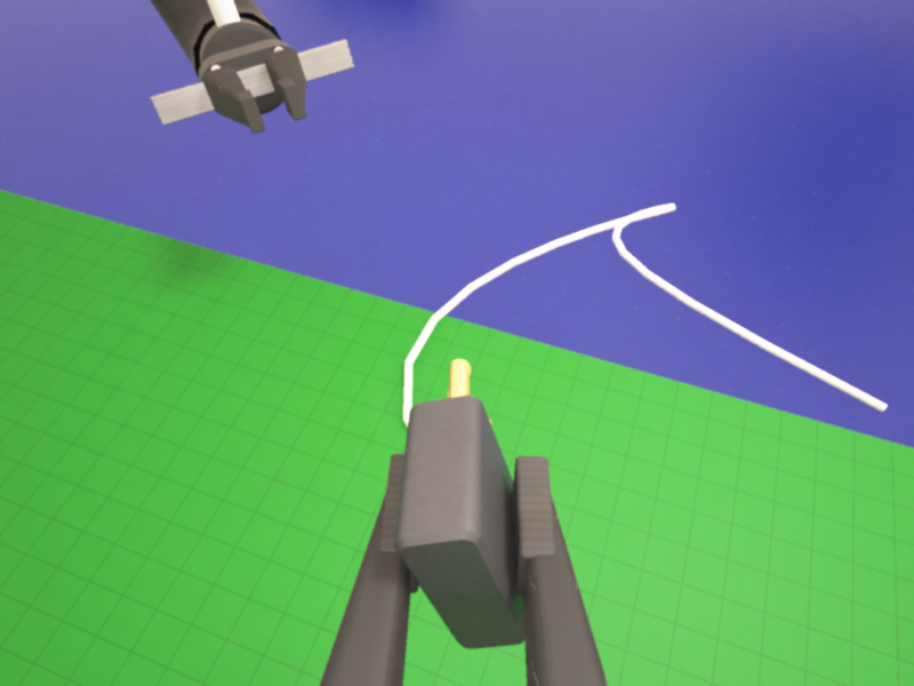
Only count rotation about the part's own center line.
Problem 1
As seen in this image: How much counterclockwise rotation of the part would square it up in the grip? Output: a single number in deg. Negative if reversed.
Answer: -15.9

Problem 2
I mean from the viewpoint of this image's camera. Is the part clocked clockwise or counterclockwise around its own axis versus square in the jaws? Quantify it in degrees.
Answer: counterclockwise, 15.9°
